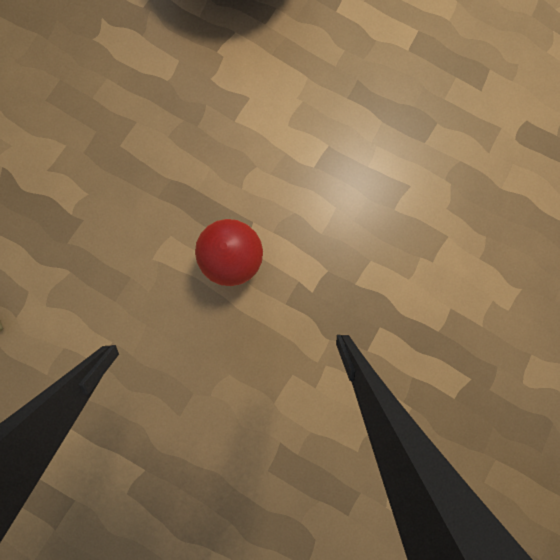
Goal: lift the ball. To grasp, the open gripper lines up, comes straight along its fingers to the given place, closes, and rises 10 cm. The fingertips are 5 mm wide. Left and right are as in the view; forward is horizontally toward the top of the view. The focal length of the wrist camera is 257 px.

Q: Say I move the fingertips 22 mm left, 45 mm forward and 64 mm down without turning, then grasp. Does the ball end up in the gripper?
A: Yes.

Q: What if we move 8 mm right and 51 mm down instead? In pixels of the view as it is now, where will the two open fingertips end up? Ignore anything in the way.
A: [185, 333] and [328, 326]

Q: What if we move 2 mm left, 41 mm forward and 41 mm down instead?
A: [163, 259] and [313, 254]

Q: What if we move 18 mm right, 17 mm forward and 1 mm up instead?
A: [166, 304] and [380, 296]

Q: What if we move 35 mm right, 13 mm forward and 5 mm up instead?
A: [207, 314] and [429, 305]

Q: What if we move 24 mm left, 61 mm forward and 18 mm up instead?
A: [20, 169] and [274, 162]

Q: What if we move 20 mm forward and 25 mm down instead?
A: [152, 297] and [322, 290]

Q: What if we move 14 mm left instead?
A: [80, 349] and [300, 339]
